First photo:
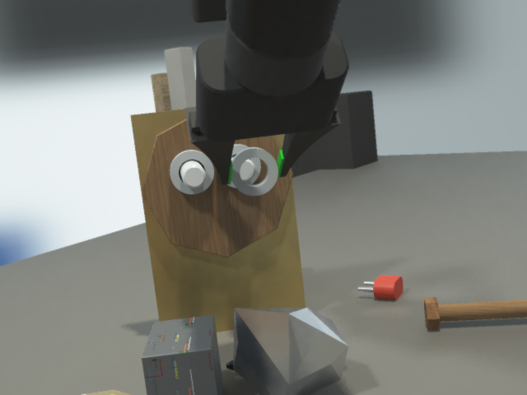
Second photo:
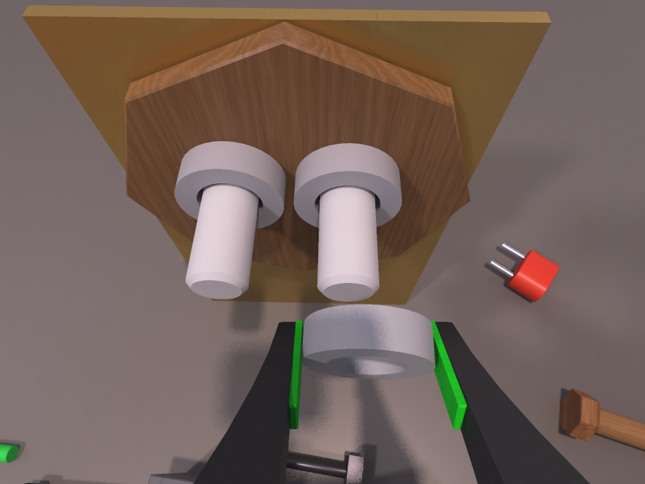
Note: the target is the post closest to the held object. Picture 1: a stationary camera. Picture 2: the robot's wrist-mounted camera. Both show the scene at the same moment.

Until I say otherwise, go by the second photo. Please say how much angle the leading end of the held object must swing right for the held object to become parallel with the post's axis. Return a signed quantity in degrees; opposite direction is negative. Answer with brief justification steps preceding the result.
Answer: Leading end at (367, 326)
10 mm back along its center line: (367, 358)
If it were straight, that would be at (368, 358)
The difference has a component of 1.3 px left
At about 3.34 px/mm, that's 1.3 / 3.34 = 0.4 mm
Its back end leans asin(0.4 / 10) = 2° that way, so its leading end points right
Final answer: -2
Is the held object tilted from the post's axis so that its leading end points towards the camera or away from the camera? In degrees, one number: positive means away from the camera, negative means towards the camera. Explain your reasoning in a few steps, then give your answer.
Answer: If it were straight, the held object would be seen about 73° from end-on
It's seen about 72° from end-on
Its back end leans 73 - 72 = 1° towards the camera, so its leading end points away from the camera
Final answer: 1
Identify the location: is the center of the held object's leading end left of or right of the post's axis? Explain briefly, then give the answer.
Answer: Leading end at (367, 326), post at (348, 292)
Gap along the axis ≈ 11.1 mm
Pushed straight on, it lands at (366, 293)
Its miss has a component of 17.9 px right
Scale that way ≈ 3.08 px/mm
Offset = 17.9 / 3.08 = 5.8 mm
Final answer: right
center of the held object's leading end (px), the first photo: (252, 170)
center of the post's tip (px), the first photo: (244, 170)
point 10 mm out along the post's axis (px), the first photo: (245, 171)
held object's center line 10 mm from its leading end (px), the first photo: (254, 171)
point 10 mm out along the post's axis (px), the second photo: (348, 322)
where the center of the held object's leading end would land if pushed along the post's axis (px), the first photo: (251, 169)
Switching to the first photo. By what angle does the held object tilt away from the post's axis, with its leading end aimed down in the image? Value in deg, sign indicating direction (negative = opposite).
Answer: 0
